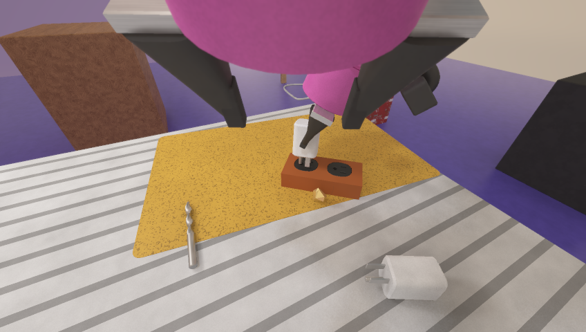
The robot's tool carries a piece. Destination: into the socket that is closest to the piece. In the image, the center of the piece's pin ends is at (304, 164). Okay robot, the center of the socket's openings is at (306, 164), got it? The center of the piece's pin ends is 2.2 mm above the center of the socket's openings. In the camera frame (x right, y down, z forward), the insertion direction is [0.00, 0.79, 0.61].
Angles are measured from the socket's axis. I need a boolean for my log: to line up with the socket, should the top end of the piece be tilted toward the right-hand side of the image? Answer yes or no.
no

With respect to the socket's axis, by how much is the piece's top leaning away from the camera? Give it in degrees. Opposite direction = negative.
9

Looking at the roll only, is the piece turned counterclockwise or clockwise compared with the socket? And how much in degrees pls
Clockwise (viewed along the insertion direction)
Unclear from this view: somewhere between 17 degrees clockwise and 16 degrees counterclockwise. A closer look or another angle would help.

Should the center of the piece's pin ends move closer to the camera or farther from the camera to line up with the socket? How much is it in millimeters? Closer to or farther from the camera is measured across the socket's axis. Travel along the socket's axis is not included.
Can't tell exactly from this view: somewhere between 0 mm and 11 mm farther. I'd look again from closer, or from another side.
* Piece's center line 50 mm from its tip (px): (307, 129)
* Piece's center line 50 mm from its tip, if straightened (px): (305, 132)
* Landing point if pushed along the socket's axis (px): (304, 165)
